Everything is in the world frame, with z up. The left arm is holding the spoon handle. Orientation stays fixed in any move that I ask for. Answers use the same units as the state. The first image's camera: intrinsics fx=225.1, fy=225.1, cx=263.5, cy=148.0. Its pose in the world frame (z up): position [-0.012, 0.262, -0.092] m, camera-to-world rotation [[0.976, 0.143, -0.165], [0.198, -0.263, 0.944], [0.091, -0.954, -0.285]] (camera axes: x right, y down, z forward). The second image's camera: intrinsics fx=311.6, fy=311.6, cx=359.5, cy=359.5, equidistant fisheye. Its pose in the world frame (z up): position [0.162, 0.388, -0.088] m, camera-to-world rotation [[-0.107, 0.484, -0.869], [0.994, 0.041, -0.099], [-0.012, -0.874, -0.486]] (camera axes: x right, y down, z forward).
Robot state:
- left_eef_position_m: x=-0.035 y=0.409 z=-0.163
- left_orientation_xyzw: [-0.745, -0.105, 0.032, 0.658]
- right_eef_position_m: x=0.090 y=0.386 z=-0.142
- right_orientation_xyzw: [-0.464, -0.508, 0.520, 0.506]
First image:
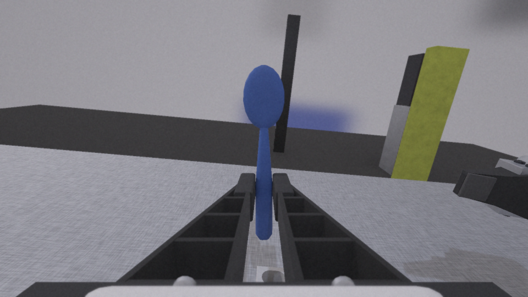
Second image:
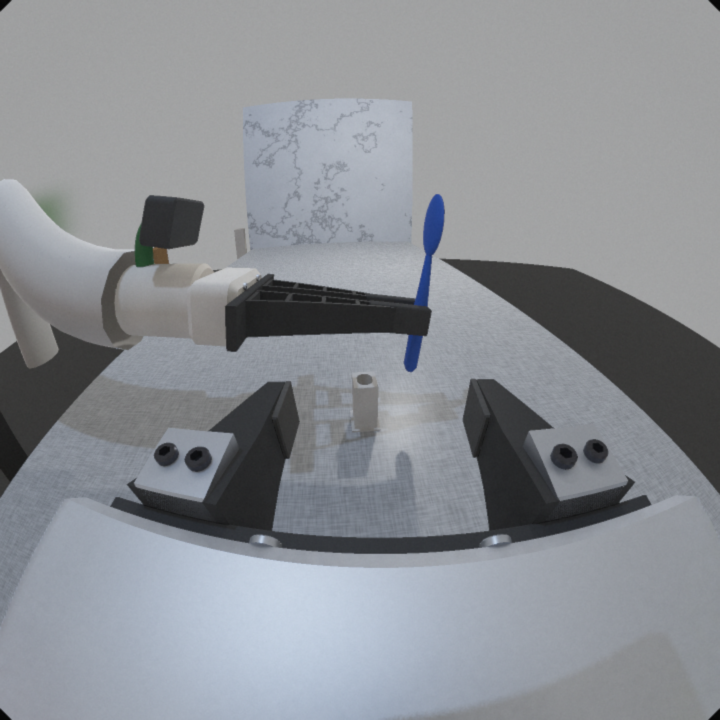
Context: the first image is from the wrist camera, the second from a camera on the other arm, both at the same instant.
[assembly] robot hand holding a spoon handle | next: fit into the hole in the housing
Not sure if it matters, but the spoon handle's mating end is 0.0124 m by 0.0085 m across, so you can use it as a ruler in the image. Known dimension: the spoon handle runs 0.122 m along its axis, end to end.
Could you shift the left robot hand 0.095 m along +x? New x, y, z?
x=0.060 y=0.409 z=-0.163

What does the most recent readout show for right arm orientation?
[-0.464, -0.508, 0.520, 0.506]
